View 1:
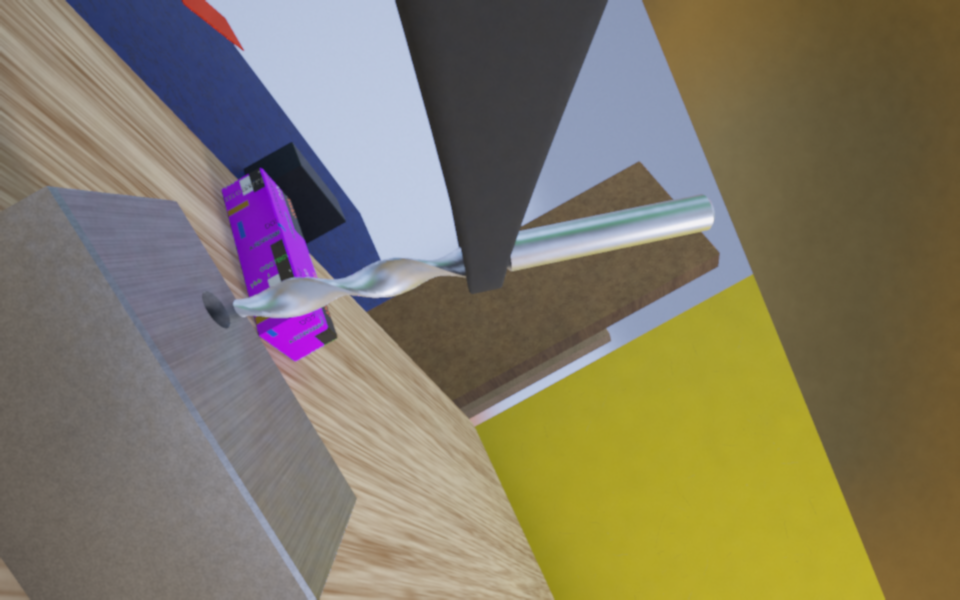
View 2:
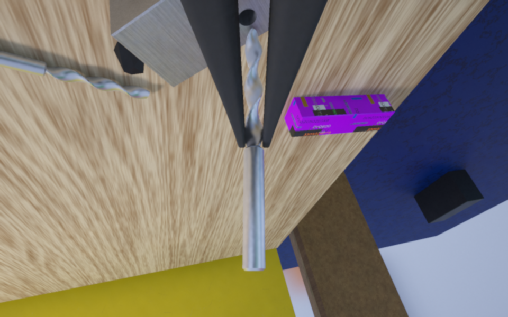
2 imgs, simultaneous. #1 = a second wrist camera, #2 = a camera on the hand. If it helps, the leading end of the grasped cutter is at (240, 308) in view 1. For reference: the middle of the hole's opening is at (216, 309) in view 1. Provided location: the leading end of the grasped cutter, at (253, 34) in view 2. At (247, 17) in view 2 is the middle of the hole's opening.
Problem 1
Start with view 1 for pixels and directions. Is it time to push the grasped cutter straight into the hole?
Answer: No. Tilt the grasped cutter's tail end 18° toward the top of the picture and 2° toward the viewer, pivoting on its leading end. Shift the grasped cutter 2 mm toward the top of the picture and 8 mm toward the viewer. Then push it straight in.
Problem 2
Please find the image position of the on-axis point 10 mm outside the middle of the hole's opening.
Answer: (268, 280)
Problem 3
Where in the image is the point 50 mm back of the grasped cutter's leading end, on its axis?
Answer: (511, 252)
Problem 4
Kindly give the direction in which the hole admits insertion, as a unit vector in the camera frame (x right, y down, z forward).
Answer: [-0.88, 0.48, 0.02]
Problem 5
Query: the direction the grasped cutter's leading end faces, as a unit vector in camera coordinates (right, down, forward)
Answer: [-0.98, 0.21, -0.07]
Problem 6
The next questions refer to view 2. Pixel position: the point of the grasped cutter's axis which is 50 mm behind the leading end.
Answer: (253, 152)
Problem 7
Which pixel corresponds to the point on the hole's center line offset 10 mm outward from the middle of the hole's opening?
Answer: (254, 34)
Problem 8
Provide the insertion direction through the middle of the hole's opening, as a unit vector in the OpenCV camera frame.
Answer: [-0.25, -0.84, 0.49]
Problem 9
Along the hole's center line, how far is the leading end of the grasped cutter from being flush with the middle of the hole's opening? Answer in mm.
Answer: 1 mm
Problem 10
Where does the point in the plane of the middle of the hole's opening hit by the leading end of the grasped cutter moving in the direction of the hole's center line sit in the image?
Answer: (253, 33)
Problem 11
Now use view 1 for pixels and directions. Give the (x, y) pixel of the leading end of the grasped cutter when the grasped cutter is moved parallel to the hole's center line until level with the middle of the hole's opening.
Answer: (236, 310)
